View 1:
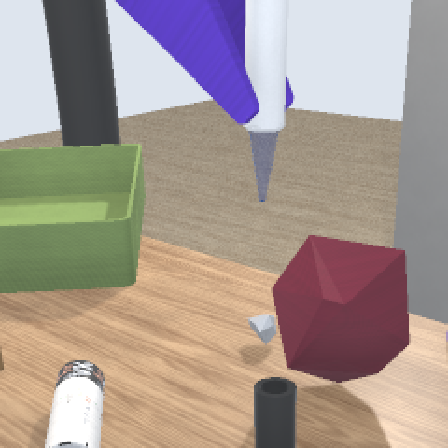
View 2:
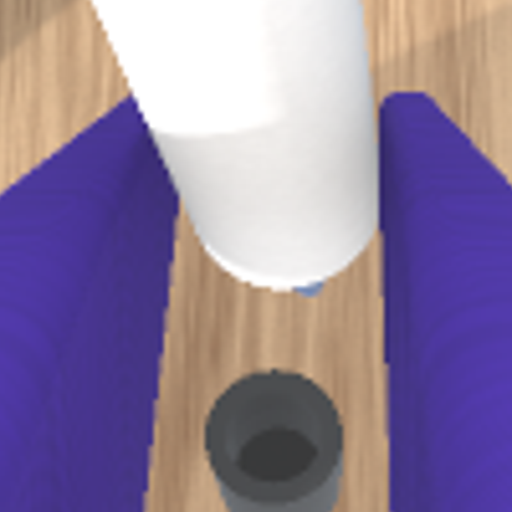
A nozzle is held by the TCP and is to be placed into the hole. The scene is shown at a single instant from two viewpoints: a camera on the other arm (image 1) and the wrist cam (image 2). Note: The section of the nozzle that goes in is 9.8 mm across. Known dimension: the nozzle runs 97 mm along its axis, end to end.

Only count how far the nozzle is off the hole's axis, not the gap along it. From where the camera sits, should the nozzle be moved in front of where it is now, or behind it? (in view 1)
behind

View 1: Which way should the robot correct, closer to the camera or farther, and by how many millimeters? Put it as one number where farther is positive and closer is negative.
+2.9 mm

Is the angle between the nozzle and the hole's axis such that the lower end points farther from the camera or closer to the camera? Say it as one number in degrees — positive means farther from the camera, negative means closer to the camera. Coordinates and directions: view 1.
-3

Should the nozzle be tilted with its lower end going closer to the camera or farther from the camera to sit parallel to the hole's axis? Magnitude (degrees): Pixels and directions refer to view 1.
farther, 3°

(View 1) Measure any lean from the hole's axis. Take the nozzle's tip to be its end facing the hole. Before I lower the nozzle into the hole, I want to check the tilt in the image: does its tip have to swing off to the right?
Yes

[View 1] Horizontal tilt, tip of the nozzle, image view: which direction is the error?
Left

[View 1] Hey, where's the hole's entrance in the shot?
(275, 386)

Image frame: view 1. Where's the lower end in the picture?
(262, 200)

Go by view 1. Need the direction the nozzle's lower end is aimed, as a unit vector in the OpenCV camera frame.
[0.00, 0.90, 0.43]

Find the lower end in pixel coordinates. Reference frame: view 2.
(310, 285)

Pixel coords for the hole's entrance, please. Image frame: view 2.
(273, 436)

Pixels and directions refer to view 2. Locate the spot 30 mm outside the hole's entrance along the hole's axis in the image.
(265, 382)

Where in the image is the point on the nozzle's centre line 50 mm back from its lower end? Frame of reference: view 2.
(246, 52)

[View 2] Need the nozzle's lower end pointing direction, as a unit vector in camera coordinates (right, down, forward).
[0.12, 0.42, 0.90]

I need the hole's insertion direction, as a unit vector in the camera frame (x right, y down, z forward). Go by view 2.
[0.06, 0.44, 0.90]

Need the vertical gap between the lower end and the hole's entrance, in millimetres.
72.6 mm

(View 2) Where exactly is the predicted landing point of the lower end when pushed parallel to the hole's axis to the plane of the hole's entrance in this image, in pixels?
(316, 448)

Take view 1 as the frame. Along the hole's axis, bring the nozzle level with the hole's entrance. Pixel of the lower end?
(263, 390)
